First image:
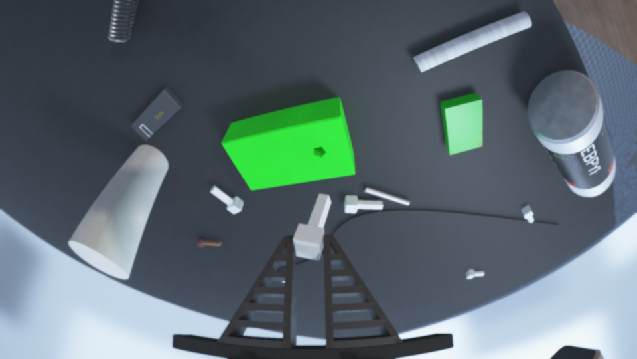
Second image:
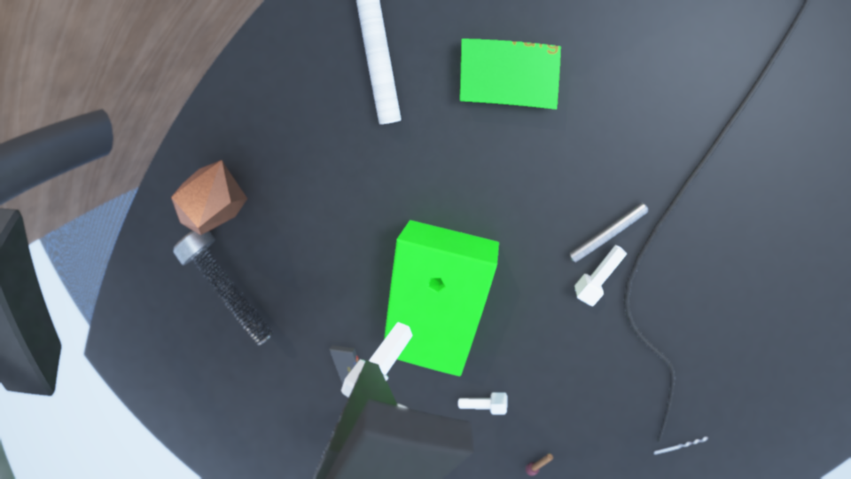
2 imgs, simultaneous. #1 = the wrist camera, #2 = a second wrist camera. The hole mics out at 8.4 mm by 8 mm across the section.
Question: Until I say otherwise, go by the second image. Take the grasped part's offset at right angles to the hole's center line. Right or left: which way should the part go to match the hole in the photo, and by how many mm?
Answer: Right, 6 mm

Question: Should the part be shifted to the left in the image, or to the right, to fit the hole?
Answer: It should be shifted to the right.

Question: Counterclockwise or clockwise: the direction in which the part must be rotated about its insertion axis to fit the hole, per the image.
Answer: counterclockwise

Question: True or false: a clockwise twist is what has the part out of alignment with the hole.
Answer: True

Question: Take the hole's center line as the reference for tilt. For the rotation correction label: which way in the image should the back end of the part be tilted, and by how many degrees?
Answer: Right, 10°

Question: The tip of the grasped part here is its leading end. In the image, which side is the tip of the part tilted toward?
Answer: Right

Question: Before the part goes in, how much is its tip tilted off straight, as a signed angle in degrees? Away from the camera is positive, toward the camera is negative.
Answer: -10°

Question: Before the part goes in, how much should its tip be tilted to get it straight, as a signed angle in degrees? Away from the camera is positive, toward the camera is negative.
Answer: +10°

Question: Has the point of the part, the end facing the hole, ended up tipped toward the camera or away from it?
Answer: Toward the camera

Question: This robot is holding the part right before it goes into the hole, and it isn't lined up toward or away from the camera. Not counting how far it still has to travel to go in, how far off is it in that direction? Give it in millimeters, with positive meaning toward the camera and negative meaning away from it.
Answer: +5 mm

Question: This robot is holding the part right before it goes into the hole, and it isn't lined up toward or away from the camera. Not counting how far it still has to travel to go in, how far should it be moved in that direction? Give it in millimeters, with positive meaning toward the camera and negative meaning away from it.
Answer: -5 mm

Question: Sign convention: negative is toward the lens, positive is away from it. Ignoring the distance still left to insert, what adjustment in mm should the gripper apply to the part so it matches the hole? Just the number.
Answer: 5
